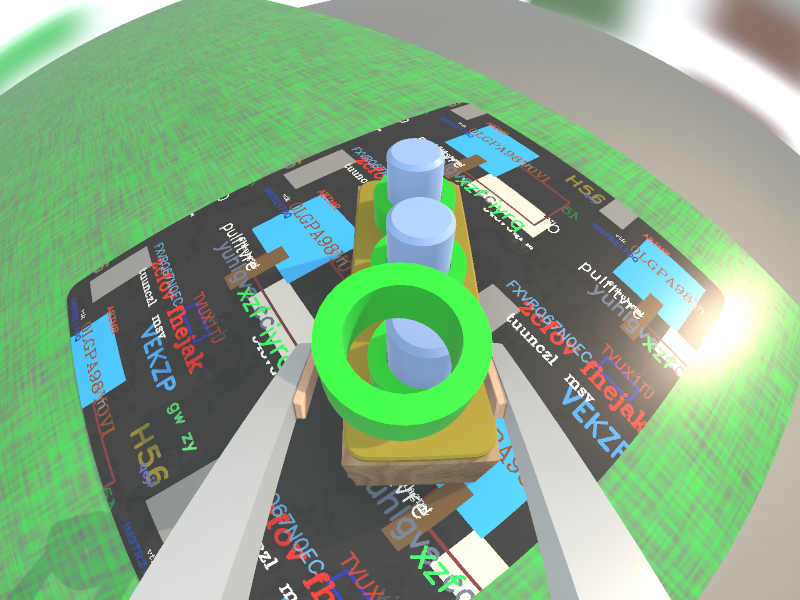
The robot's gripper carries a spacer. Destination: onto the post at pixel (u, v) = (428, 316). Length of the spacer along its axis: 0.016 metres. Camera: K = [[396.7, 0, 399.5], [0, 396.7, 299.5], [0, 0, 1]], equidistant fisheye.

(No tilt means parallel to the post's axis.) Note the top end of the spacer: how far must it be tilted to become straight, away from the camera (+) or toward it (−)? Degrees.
2.2°
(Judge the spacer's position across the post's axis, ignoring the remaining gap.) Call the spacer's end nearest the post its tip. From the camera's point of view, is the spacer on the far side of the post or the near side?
The near side
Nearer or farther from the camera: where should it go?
farther
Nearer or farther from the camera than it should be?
nearer
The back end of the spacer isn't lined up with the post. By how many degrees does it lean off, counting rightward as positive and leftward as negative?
+3.3°
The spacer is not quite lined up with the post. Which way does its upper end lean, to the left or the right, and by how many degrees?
To the right, 3.3°
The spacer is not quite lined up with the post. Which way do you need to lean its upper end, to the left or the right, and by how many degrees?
To the left, 3.3°
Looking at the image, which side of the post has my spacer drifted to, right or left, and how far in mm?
Left, 7.1 mm
